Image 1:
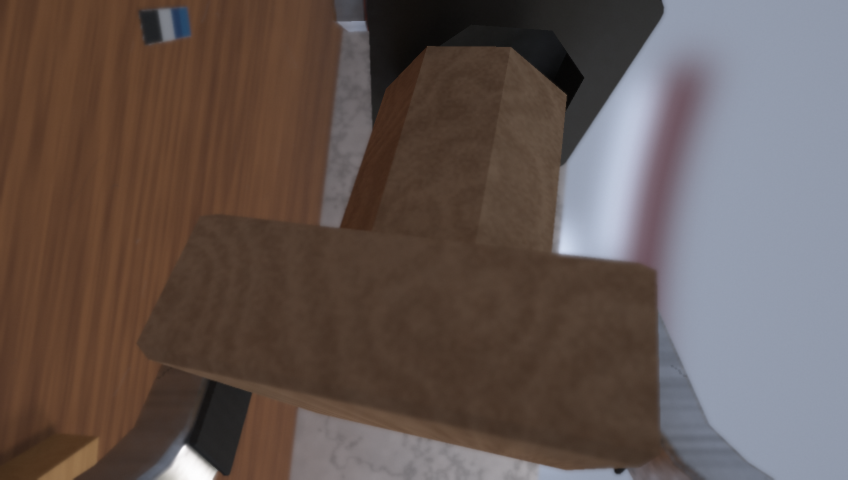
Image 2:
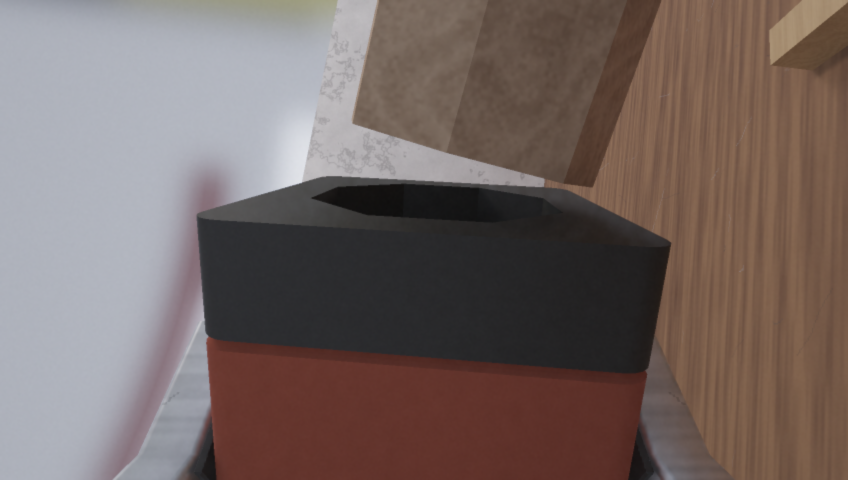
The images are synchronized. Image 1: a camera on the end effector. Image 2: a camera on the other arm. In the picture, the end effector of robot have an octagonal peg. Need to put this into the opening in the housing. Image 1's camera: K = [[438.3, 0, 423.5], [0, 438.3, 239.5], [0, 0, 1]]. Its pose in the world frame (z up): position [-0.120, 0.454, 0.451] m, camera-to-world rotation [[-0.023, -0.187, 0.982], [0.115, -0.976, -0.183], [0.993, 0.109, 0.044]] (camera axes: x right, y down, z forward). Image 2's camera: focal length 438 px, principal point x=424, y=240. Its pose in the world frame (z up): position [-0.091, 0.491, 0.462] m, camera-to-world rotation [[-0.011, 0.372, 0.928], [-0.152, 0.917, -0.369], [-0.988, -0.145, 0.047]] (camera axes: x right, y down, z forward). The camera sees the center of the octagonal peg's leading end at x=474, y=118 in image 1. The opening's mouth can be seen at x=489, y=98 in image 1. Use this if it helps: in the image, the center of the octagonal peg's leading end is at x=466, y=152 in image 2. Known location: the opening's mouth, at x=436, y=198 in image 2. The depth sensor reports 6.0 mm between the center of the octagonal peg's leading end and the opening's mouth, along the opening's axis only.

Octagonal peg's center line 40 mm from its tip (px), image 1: x=423, y=360
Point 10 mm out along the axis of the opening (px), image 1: x=494, y=145
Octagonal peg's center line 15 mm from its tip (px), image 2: x=504, y=19
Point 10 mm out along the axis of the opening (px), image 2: x=441, y=116
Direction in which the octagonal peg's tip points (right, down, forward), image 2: [-0.26, 0.93, 0.25]
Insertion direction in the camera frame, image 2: [-0.05, 0.97, 0.23]
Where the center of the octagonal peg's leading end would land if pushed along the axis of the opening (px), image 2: x=463, y=201
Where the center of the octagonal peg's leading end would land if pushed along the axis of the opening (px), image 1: x=472, y=90
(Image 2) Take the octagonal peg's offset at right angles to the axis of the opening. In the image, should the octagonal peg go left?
Yes
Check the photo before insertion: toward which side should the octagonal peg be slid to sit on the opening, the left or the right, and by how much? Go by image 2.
The left, 3.4 mm
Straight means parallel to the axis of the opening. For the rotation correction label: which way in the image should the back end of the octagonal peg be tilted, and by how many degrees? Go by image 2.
Left, 12°
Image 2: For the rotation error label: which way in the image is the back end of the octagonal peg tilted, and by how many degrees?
Right, 12°
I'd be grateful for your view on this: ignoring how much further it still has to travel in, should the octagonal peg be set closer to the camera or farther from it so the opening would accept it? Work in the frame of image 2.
farther
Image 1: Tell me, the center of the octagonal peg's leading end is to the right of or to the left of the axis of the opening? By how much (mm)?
Left, 2.9 mm
